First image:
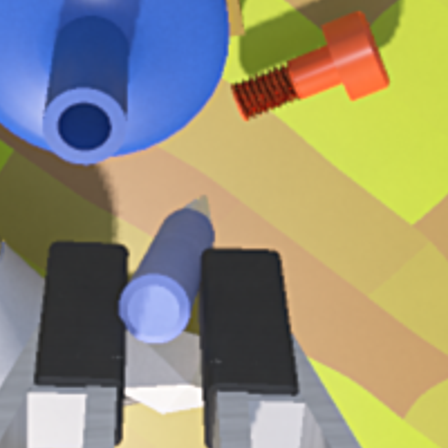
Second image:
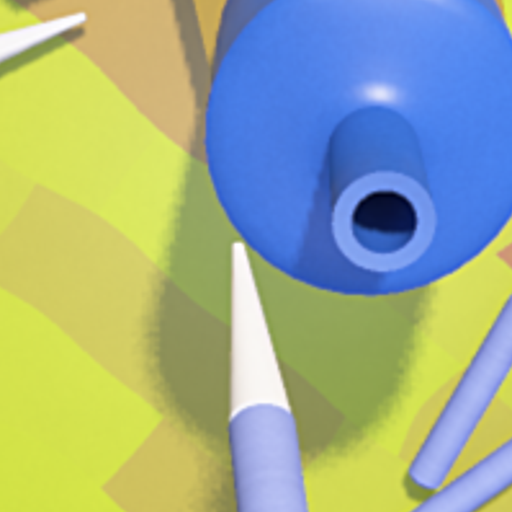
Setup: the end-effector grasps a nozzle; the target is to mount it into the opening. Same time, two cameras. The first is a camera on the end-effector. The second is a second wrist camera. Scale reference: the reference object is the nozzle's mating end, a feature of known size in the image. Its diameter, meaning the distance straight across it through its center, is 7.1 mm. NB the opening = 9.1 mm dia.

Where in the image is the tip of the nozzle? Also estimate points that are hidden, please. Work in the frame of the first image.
[203, 199]

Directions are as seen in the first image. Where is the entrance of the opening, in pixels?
[84, 126]

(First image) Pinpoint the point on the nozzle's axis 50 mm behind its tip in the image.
[174, 263]

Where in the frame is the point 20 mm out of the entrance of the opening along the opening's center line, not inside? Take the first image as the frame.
[79, 183]

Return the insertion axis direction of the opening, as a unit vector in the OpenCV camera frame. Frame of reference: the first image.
[0.00, -0.49, 0.87]

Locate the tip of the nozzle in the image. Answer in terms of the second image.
[238, 247]

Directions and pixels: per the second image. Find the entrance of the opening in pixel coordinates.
[384, 222]

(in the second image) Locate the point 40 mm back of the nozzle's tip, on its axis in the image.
[268, 481]

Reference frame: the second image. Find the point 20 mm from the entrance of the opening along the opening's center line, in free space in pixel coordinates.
[392, 275]

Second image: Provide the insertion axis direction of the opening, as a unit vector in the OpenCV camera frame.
[0.00, -0.49, 0.87]

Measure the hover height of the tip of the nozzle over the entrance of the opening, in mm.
18.9 mm

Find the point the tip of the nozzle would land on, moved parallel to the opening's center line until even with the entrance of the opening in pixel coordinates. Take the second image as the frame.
[241, 198]

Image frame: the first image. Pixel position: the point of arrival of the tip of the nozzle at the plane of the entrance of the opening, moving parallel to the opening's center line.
[200, 144]

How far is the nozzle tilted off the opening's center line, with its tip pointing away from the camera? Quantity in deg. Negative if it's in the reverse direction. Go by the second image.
-20

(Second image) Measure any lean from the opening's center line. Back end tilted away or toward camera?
away

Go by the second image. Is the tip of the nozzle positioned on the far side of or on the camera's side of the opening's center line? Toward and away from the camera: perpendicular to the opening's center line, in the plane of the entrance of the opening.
Camera's side

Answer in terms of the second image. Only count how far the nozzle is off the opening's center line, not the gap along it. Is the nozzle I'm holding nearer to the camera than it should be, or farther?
It's nearer than it should be.

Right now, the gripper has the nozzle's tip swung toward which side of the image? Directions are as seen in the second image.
Left

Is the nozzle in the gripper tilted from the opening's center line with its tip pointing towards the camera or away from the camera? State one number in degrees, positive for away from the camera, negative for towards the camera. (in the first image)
20

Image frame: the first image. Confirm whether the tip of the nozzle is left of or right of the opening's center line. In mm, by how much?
Right, 19.5 mm

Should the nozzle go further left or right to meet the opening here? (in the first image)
left
